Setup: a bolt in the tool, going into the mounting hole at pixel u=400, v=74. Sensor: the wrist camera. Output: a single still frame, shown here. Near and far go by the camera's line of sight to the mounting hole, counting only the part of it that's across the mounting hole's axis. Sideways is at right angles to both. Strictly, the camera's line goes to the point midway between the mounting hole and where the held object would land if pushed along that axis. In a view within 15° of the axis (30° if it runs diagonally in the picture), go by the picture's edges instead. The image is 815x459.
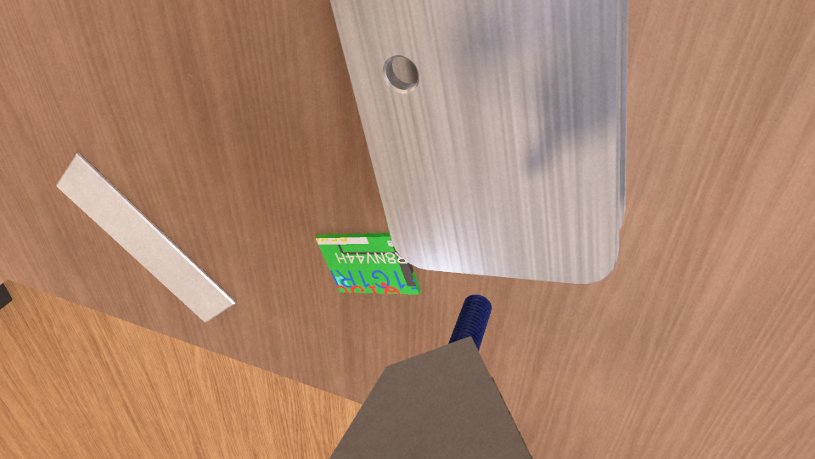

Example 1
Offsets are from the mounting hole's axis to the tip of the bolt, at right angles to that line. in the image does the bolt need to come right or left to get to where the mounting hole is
left
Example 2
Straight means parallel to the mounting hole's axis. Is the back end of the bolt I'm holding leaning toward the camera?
Yes.
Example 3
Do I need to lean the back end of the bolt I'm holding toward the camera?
No.
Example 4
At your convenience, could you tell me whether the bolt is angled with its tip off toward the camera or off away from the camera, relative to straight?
Away
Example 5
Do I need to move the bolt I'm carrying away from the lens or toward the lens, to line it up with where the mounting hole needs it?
I need to move it toward the lens.
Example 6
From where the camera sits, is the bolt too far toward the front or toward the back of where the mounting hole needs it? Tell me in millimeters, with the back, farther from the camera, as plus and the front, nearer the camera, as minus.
+19.2 mm
